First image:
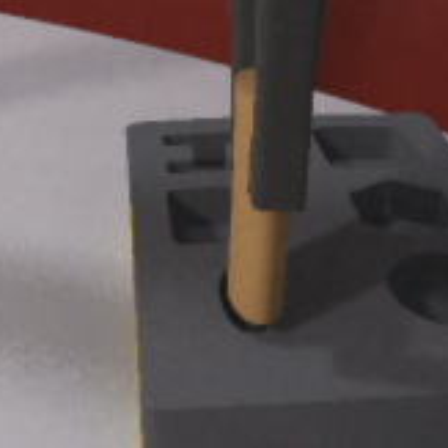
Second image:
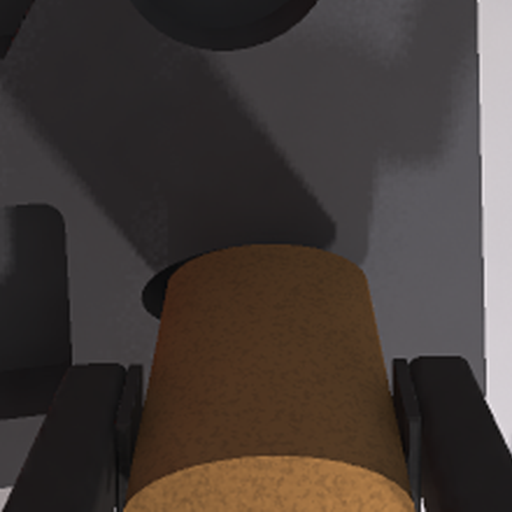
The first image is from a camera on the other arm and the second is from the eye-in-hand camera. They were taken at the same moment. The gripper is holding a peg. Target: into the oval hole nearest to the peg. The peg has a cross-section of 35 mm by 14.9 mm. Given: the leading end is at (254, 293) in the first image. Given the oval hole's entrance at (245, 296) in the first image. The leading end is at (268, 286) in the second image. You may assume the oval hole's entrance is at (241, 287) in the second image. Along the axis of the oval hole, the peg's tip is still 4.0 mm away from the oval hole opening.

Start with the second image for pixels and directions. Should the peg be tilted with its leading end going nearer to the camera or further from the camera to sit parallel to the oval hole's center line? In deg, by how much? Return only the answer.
nearer, 4 degrees
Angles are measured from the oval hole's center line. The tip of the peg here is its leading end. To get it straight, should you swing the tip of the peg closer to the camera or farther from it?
closer
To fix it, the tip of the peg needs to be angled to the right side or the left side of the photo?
It needs to be angled to the left side.
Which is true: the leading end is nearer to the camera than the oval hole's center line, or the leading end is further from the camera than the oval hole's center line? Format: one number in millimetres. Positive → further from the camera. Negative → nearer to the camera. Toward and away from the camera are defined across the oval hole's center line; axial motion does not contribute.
-1
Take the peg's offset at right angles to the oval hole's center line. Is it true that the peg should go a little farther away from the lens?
Yes
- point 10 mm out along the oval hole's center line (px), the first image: (246, 267)
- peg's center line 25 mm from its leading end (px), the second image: (268, 363)
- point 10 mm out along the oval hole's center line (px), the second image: (247, 317)
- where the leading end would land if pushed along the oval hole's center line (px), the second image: (265, 274)
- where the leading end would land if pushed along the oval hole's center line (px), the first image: (254, 305)
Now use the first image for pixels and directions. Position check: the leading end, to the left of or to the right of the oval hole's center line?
right
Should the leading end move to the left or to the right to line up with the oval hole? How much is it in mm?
left, 2 mm
